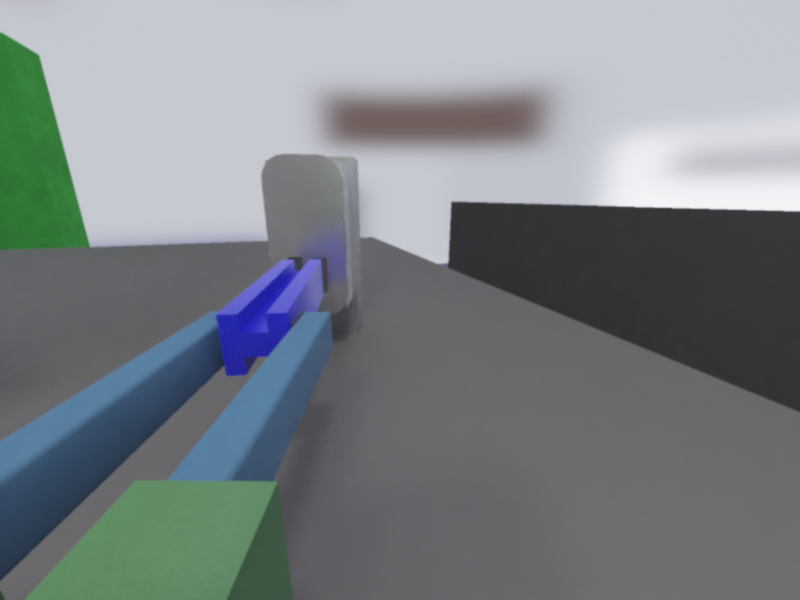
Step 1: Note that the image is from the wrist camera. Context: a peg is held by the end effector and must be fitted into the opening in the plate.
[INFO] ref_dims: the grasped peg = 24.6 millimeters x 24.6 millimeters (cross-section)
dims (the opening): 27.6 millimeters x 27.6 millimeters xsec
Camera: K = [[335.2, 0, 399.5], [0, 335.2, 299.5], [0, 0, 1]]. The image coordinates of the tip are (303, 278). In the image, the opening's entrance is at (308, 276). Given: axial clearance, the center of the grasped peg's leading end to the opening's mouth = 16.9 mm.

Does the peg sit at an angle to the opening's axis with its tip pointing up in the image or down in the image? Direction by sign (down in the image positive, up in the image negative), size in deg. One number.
0

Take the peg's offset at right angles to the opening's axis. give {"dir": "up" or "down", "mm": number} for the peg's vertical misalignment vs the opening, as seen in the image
{"dir": "up", "mm": 3}

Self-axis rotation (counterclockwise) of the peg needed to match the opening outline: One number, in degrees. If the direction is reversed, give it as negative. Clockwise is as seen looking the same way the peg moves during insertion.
0

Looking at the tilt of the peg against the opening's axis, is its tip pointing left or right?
Left

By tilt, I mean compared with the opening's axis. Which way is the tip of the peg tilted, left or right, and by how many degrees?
Left, 6 degrees
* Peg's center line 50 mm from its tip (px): (287, 300)
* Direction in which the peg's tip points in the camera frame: [-0.11, -0.30, 0.95]
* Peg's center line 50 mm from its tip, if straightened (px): (276, 300)
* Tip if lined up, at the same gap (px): (301, 282)
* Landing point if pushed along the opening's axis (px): (309, 272)
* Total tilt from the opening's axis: 6°
